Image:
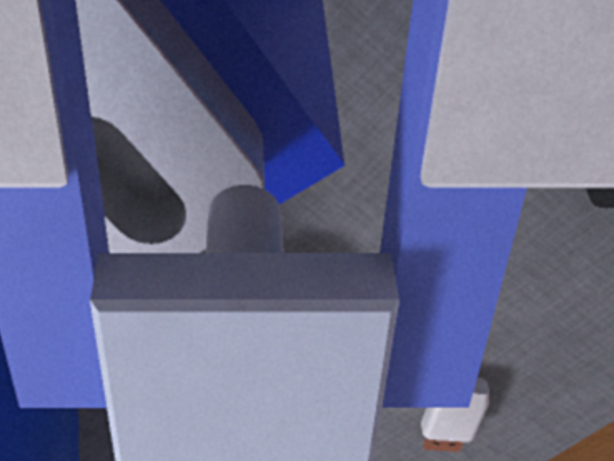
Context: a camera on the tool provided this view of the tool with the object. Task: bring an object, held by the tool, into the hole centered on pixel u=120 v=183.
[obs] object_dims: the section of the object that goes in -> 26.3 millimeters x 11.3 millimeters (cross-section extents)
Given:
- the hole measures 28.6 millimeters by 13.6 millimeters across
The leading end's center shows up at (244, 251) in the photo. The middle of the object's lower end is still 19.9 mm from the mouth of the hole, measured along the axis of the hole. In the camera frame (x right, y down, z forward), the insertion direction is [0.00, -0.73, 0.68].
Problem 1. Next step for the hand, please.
Roll the object 35.7° counterclockwise, as seen from its rear end. Move the object 21.3 mm left and 3.2 mm away from the camera. Then slide it straight in.
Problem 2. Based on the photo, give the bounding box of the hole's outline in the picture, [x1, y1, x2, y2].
[50, 115, 185, 244]
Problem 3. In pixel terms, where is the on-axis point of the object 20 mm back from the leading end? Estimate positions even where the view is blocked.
(244, 337)
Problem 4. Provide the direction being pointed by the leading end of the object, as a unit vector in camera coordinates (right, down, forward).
[0.00, -0.73, 0.68]
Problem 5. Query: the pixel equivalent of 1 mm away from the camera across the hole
4.9
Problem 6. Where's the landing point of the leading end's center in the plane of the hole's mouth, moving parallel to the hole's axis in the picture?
(244, 180)
